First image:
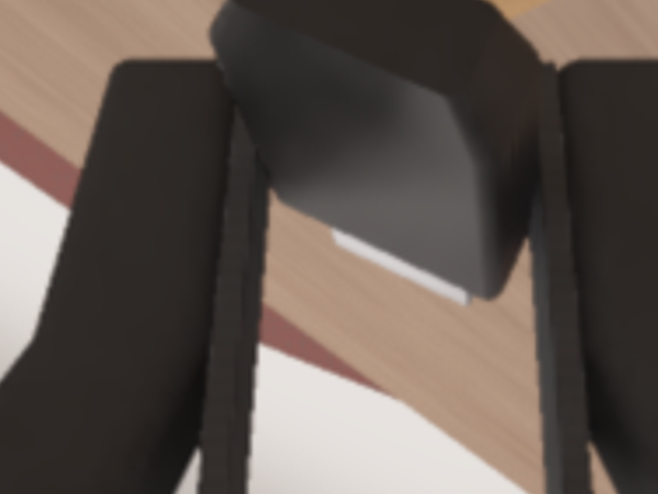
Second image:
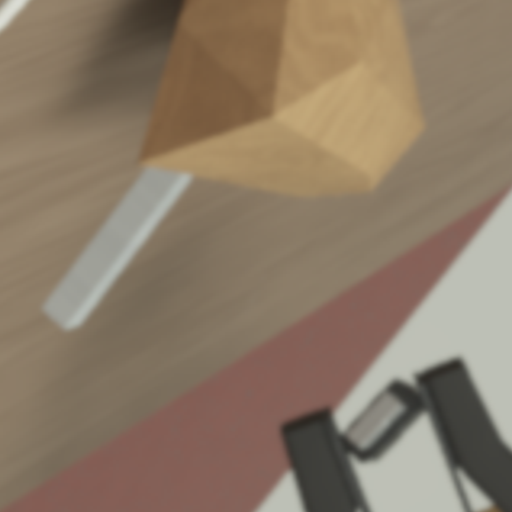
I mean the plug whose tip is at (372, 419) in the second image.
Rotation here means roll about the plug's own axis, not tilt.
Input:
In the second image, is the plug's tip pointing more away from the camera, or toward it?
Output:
toward
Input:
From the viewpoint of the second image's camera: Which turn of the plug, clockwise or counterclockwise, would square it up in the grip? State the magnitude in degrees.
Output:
clockwise, 26°
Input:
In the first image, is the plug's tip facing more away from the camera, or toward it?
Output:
away
